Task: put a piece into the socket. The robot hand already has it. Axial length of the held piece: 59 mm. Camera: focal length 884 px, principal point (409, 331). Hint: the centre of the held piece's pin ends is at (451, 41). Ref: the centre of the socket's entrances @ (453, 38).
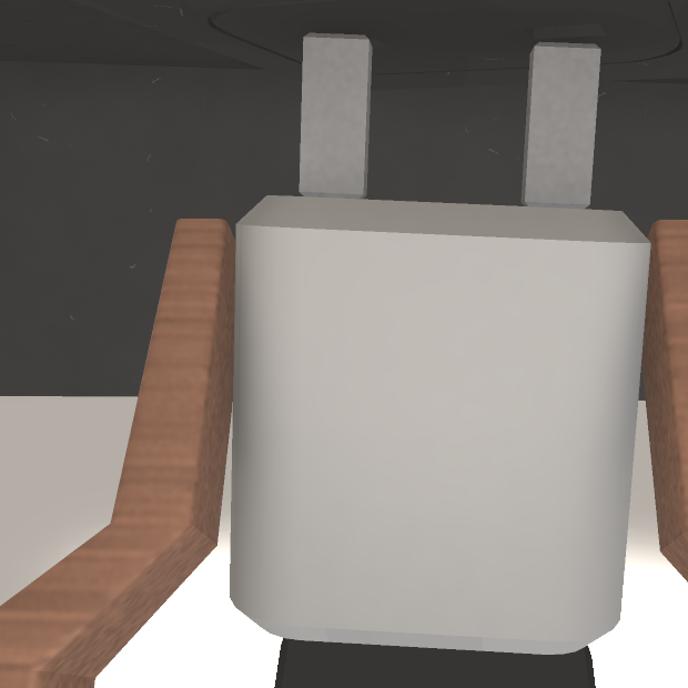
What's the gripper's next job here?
Twist the piece 19° counterclockwise, as seen from its tail end. Move the piece 1.2 mm farther from the camera. Then slide it straight in.

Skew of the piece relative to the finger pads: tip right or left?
right
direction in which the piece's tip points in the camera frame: [0.04, -0.99, -0.14]
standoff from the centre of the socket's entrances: 0.5 mm
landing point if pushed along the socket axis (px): (451, 35)
